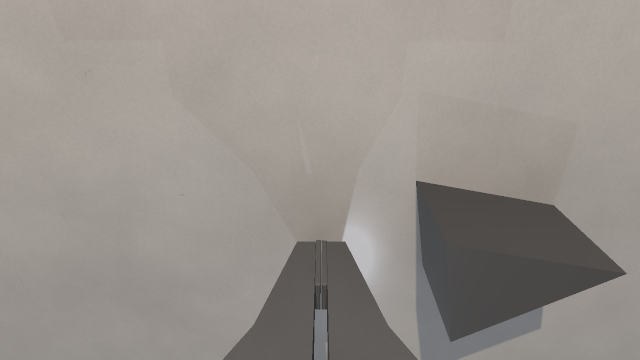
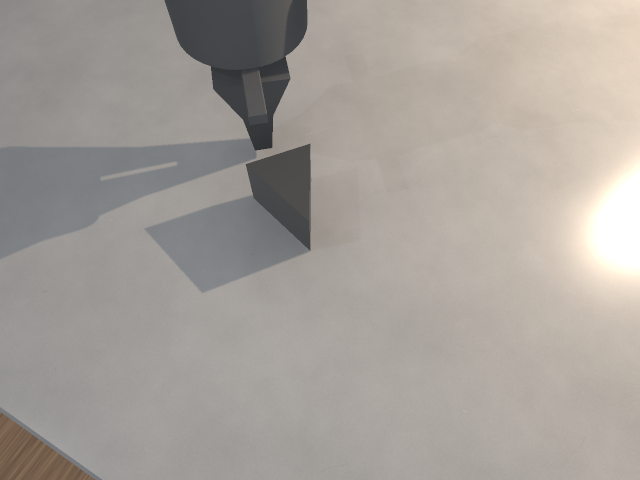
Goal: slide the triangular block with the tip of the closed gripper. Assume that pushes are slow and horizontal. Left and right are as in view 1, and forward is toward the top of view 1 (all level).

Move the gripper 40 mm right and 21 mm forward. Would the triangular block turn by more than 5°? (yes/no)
yes
